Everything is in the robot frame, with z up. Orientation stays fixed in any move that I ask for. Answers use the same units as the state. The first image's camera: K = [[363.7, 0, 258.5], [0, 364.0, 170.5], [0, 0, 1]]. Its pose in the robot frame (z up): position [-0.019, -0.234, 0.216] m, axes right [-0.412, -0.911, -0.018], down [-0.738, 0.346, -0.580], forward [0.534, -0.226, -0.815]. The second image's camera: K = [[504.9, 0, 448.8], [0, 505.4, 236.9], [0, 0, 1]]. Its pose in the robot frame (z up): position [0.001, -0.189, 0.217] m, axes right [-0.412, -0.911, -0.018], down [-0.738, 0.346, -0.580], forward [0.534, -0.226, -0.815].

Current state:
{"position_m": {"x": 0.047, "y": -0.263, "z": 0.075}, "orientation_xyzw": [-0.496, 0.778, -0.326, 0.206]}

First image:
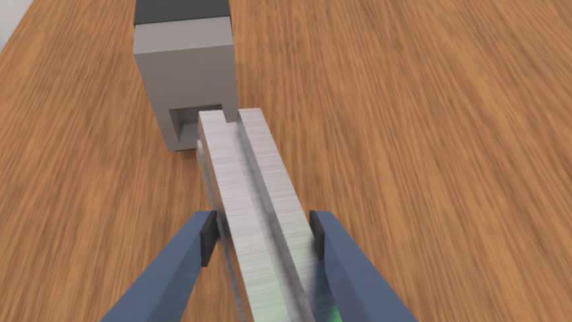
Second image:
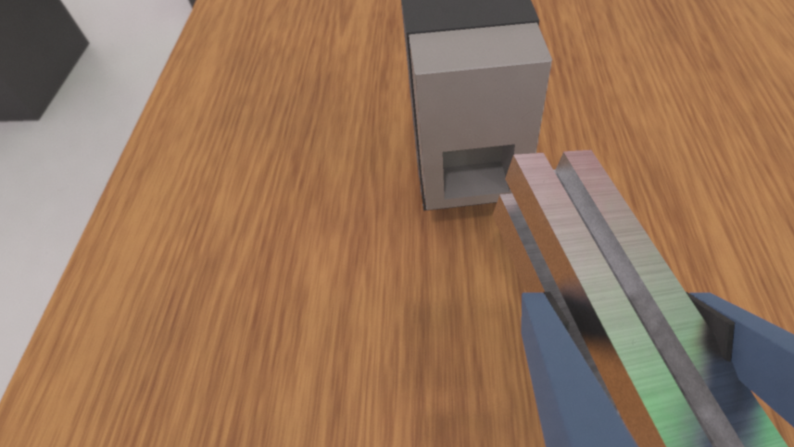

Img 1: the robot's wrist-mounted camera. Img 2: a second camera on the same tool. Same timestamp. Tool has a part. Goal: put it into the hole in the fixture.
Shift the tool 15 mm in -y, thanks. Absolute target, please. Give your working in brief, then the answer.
Now at {"x": 0.047, "y": -0.263, "z": 0.075}
Move by {"x": 0.000, "y": -0.015, "z": 0.000}
x: 0.047 + 0.000 = 0.047
y: -0.263 - 0.015 = -0.278
z: 0.075 + 0.000 = 0.075
Answer: {"x": 0.047, "y": -0.278, "z": 0.075}
